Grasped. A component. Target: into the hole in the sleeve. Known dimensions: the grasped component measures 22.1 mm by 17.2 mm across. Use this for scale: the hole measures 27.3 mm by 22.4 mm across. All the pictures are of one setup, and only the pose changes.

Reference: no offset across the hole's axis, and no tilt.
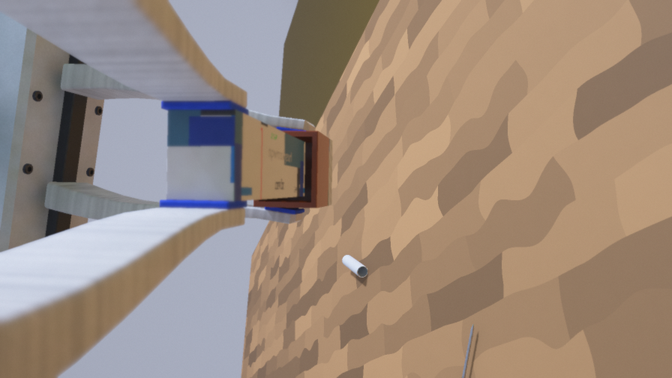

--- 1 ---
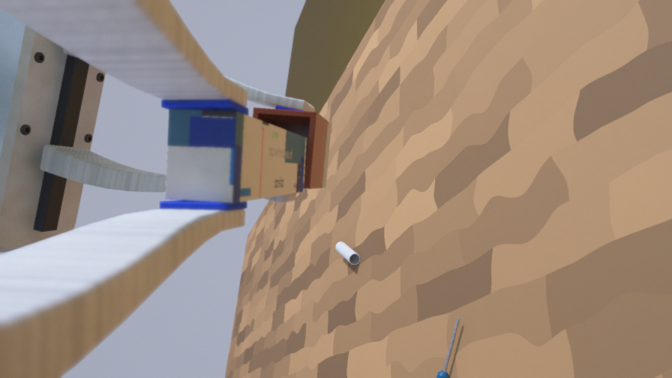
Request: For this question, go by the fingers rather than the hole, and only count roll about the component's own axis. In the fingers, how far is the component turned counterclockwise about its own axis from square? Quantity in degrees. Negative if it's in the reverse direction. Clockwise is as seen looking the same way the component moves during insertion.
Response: -2

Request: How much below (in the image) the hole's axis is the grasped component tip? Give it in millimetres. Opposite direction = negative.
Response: 7

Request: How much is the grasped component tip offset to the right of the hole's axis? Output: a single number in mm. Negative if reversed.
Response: 2
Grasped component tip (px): (284, 163)
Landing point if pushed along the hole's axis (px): (285, 163)
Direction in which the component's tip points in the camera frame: [0.14, -0.03, 0.99]

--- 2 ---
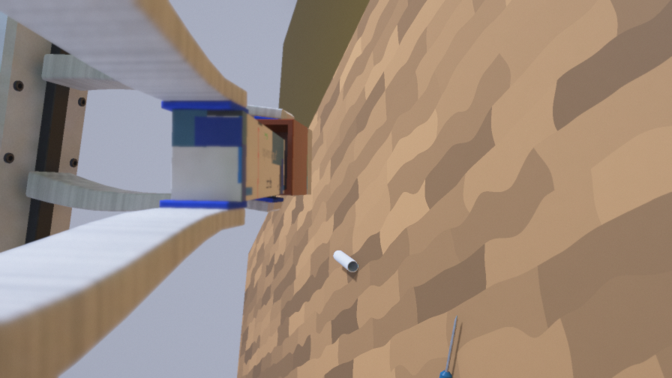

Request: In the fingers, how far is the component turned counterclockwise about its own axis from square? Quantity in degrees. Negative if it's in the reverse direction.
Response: 0

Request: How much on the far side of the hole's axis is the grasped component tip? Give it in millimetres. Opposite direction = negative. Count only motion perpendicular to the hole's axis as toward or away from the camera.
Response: -3

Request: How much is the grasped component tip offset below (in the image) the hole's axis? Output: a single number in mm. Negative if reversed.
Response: 4
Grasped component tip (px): (263, 166)
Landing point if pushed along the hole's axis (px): (265, 166)
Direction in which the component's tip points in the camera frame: [0.02, -0.01, 1.00]
